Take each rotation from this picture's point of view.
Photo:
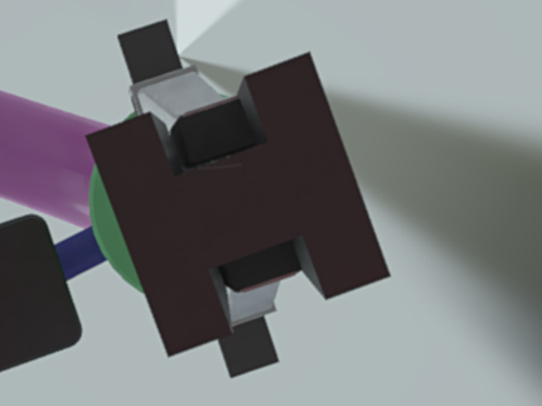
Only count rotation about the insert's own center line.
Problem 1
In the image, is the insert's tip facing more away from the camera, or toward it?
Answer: Toward
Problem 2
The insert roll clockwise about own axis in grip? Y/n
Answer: No
